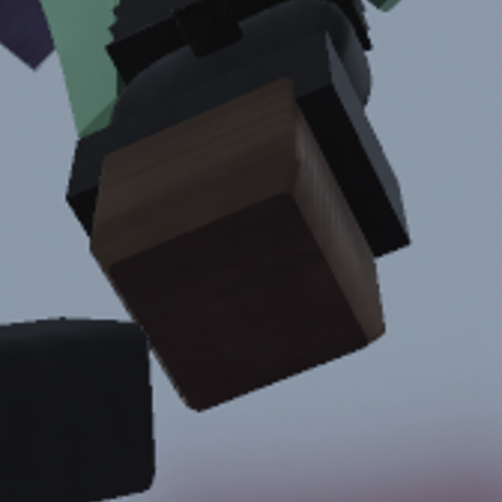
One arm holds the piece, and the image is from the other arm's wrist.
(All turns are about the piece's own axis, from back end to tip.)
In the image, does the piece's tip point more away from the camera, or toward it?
toward
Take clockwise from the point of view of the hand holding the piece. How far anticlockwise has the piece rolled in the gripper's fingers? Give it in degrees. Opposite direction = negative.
21
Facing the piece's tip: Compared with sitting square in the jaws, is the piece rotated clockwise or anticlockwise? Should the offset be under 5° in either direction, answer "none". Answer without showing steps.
clockwise
